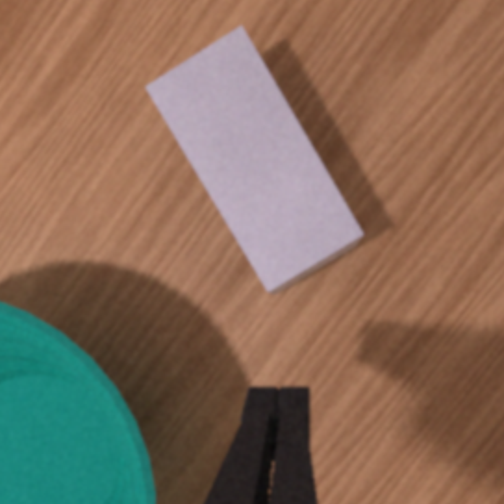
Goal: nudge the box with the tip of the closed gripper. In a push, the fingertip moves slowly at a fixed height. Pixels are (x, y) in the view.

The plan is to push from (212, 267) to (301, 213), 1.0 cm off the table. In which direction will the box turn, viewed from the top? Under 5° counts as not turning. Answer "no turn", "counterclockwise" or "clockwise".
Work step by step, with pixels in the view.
In the view, it goes mostly right.
The center of mass is at (259, 173).
The push's line passes below the center of mass.
Pushing right, below the center of mass, turns it counterclockwise.
Answer: counterclockwise
